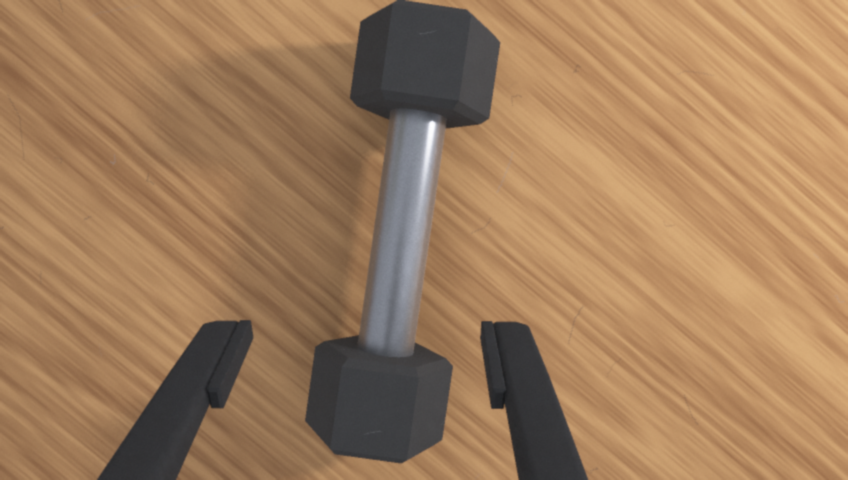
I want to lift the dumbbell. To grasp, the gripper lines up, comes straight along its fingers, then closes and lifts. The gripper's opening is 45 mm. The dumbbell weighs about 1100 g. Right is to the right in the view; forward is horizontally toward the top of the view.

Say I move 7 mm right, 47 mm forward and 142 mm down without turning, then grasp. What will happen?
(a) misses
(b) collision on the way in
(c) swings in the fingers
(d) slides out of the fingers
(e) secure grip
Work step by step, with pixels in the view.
Open fingertips: [359, 163] and [461, 164]
Their height above the table: 14 mm
Way in: clear.
The fingers overlap it by 27 mm from their tips.
Width at the pads: 24 mm
Once gripped, the pads press on it about 10° from head-on.
Weight: about 1100 g
Center of mass: [401, 233]
That's more twist than the pads can resist.
Answer: c

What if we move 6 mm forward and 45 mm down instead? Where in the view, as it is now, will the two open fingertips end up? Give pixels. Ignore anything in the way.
[299, 275] and [462, 275]

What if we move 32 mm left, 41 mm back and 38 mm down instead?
[173, 457] and [343, 457]

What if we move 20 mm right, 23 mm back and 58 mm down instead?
[377, 369] and [527, 369]

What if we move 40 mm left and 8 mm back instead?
[52, 370] and [280, 371]
